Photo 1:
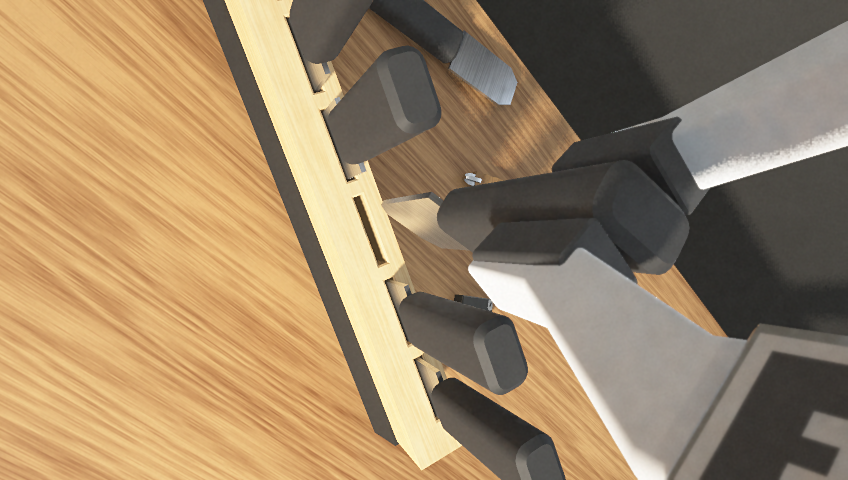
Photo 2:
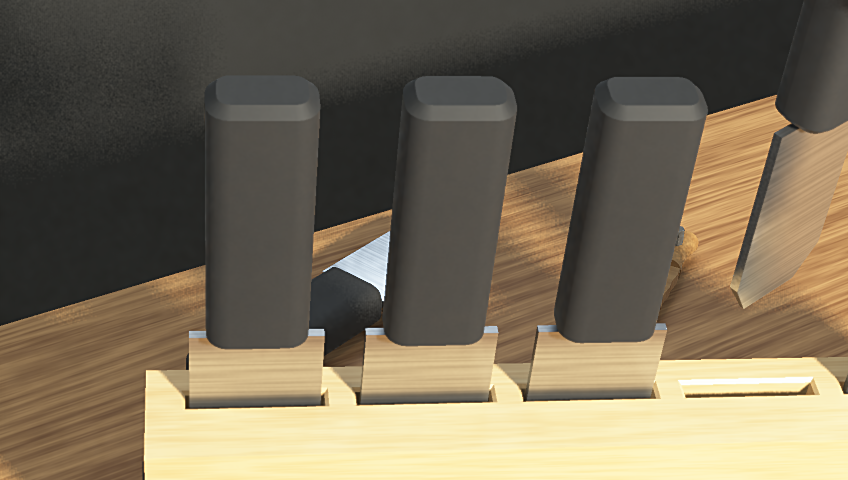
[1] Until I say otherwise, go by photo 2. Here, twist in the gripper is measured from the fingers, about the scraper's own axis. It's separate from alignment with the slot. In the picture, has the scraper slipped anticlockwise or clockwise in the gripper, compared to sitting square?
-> anticlockwise
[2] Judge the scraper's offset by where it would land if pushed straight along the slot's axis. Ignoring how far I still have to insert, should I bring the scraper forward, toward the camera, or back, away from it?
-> I should bring it forward.
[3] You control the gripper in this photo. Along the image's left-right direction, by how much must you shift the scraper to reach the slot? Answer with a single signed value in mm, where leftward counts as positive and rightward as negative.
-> -2.3 mm
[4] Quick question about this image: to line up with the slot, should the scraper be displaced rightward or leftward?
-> It should be displaced rightward.
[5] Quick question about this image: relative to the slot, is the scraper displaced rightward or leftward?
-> It's displaced leftward.
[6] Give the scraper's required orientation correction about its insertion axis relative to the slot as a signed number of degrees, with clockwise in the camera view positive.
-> 36°
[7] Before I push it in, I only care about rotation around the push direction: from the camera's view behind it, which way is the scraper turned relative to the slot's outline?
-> Counterclockwise
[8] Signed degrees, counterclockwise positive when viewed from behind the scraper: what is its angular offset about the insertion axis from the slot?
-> +36
